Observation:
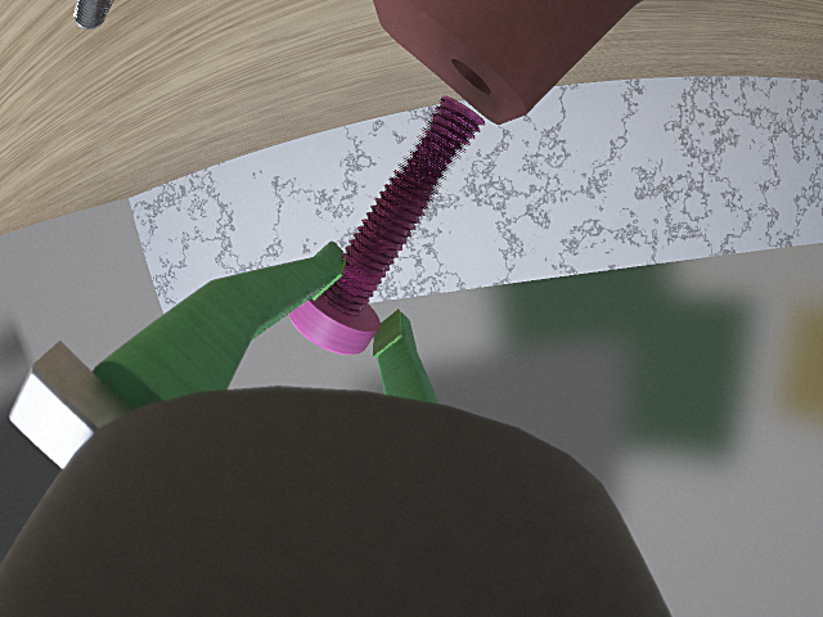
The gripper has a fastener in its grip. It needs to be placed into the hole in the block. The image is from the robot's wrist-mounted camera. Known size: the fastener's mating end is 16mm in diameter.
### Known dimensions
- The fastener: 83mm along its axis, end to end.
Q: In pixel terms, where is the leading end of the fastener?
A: (464, 108)

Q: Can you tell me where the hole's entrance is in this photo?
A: (471, 77)

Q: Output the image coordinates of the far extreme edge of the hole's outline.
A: (468, 80)

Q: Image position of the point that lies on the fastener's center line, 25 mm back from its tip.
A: (419, 177)

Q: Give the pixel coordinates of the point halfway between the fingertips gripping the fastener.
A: (360, 293)

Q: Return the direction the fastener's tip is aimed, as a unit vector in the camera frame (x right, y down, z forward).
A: [0.54, -0.79, -0.30]

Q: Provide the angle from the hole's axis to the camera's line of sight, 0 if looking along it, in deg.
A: 78

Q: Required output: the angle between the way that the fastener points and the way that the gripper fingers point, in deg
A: 89

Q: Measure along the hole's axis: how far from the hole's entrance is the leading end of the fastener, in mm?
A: 9.6 mm

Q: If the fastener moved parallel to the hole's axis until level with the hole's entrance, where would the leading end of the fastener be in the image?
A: (485, 86)

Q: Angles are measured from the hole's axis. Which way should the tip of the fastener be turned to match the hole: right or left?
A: Right

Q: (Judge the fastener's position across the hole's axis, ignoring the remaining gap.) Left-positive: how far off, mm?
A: -5.2 mm

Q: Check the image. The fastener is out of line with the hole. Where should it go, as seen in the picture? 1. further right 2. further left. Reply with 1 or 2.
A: 2

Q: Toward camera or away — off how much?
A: 3.4 mm toward the camera.

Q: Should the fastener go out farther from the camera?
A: Yes

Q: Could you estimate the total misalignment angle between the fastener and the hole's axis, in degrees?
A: 9
